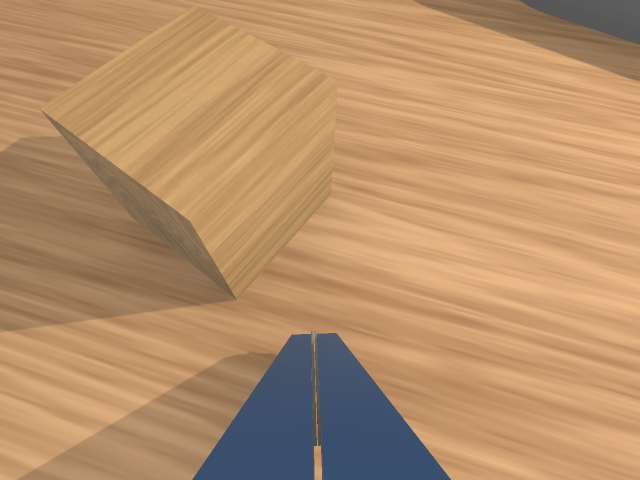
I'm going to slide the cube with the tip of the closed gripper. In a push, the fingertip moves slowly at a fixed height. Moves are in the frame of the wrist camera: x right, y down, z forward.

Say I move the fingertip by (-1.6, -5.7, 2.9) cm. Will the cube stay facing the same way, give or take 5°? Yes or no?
No

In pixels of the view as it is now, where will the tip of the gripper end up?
(268, 158)

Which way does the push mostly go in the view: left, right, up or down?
up

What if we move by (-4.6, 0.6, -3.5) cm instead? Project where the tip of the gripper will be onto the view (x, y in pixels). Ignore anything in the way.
(56, 433)

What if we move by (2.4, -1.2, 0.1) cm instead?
(401, 302)
